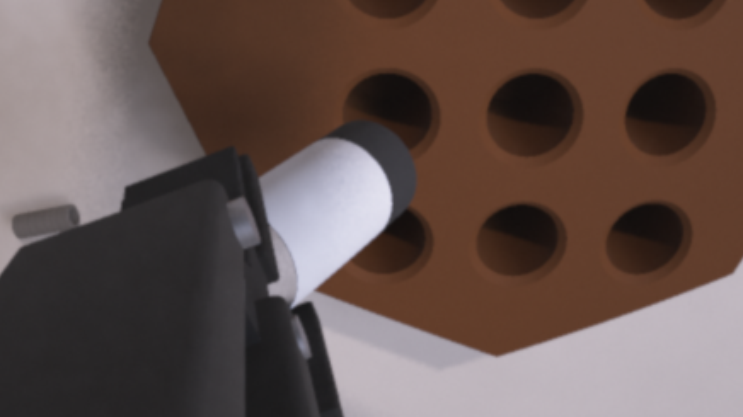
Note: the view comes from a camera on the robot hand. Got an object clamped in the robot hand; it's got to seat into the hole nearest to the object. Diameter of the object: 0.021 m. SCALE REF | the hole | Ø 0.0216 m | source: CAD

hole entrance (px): (387, 118)
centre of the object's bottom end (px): (370, 169)
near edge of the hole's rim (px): (389, 75)
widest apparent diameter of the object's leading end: 106 px
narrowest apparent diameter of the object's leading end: 84 px
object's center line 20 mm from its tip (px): (315, 211)
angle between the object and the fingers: 42.2°
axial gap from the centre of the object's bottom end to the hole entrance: 34.7 mm
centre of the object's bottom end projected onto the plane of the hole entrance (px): (375, 101)

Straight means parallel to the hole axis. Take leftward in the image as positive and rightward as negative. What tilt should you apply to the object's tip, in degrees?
27.1°

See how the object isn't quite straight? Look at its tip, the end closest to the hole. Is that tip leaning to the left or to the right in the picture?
Right

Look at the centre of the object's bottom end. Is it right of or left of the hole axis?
left

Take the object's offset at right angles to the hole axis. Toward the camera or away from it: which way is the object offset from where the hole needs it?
Toward

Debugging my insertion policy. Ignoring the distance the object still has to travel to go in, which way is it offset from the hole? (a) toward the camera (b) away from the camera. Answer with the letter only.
a
